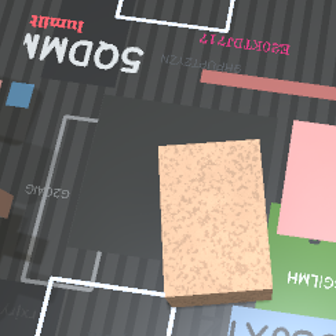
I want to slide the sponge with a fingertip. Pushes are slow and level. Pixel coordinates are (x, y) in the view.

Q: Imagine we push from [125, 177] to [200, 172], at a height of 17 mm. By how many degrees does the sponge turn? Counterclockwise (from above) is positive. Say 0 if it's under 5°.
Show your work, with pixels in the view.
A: In the view, it goes mostly right.
The center of mass is at [215, 224].
The push's line passes above the center of mass.
Pushing right, above the center of mass, turns it clockwise.
Answer: -24
